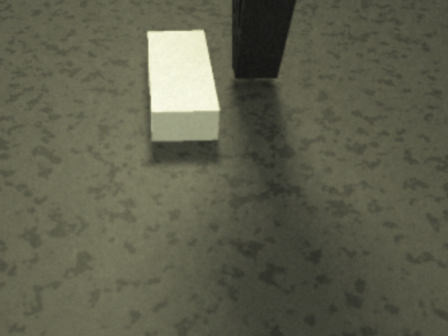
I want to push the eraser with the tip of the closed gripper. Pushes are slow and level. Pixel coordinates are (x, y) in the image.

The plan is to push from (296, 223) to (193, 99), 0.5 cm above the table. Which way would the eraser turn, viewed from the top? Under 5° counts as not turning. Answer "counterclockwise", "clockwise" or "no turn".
no turn
